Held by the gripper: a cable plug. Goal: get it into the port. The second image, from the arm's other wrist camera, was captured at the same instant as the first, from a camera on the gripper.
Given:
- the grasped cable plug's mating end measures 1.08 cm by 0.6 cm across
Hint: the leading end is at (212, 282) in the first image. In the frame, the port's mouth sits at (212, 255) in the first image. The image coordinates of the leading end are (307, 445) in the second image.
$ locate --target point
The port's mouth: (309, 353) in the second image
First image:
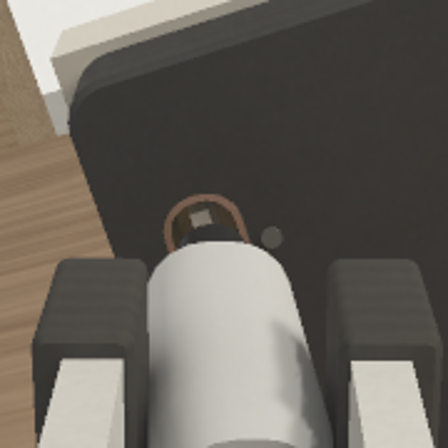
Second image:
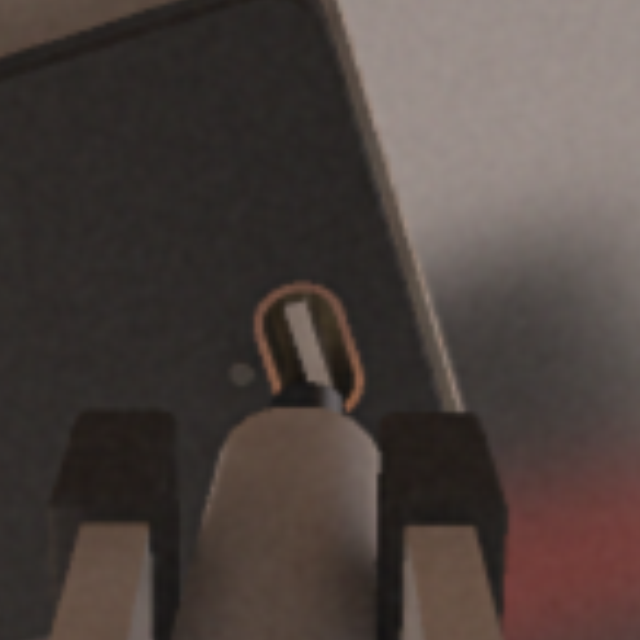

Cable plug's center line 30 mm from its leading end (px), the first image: (234, 427)
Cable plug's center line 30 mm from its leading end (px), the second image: (280, 626)
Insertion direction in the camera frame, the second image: [0.03, -0.37, 0.93]
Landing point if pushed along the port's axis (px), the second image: (309, 383)
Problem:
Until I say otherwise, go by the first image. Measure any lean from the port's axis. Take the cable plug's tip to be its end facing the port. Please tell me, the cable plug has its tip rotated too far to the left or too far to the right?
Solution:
Too far to the left.
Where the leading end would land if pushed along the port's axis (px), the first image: (211, 228)
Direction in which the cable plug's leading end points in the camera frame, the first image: [-0.06, -0.34, 0.94]
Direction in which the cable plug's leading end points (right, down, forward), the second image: [0.08, -0.38, 0.92]
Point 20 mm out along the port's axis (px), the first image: (213, 333)
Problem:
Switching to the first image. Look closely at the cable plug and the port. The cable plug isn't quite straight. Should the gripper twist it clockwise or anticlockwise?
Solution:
anticlockwise
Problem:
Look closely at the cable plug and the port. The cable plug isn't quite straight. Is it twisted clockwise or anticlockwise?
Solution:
clockwise
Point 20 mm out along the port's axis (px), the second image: (306, 437)
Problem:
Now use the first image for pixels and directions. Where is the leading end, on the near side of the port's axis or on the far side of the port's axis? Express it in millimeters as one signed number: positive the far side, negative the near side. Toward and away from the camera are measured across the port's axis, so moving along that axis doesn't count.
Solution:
-2.7
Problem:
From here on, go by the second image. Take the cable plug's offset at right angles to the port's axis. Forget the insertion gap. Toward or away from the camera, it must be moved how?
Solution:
Toward the camera
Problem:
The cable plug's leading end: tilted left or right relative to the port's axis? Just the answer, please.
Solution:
Right
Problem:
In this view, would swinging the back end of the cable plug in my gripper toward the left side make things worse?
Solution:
Yes
